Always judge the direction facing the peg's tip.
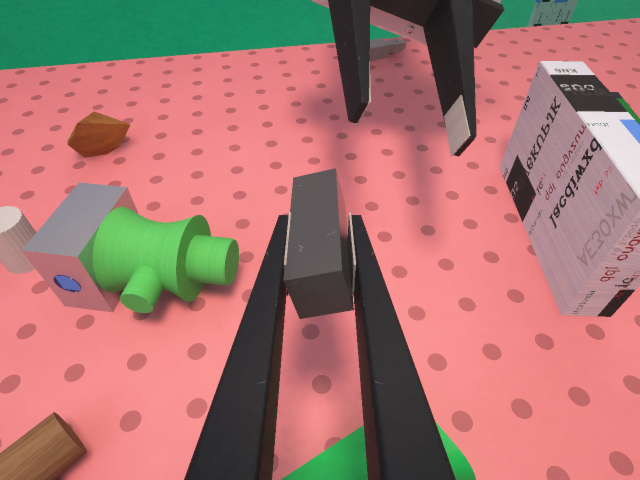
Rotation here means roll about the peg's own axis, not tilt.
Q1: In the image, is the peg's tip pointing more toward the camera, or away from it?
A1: Away

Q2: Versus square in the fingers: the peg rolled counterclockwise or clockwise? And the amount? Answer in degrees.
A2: Clockwise, 14°
